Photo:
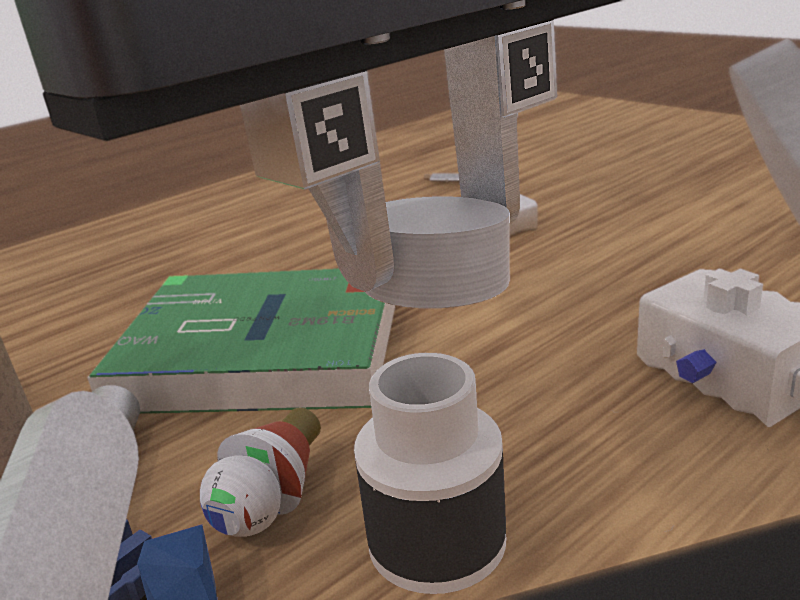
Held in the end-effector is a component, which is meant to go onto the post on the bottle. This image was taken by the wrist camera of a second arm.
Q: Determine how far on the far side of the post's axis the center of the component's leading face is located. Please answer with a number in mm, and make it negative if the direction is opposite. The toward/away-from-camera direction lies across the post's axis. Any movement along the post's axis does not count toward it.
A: -9.6

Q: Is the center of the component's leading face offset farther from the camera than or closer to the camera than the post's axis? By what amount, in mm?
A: Closer, 9.6 mm

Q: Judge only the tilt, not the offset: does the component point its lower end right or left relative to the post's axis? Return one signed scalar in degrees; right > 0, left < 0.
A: -3

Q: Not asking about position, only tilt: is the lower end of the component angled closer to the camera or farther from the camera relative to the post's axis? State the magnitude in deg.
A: Closer, 7 deg

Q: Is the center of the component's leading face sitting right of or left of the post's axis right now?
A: Right

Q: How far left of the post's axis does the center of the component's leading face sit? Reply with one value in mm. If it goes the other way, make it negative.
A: -5.0

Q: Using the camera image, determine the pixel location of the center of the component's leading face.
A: (435, 282)

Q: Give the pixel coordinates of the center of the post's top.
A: (421, 379)

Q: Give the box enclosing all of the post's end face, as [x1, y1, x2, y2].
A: [370, 352, 472, 409]

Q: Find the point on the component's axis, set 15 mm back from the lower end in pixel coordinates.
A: (433, 215)

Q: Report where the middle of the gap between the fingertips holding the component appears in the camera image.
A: (433, 254)

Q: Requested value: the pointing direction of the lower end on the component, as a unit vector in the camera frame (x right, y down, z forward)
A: [0.04, 0.94, 0.34]

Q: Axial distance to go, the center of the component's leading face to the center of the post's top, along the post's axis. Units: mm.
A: 30.6 mm

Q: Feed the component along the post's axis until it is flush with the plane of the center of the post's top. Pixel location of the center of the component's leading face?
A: (444, 399)

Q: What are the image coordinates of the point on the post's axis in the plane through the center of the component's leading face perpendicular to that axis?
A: (411, 266)

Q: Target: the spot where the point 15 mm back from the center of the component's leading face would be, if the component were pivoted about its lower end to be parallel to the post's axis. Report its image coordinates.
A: (429, 218)
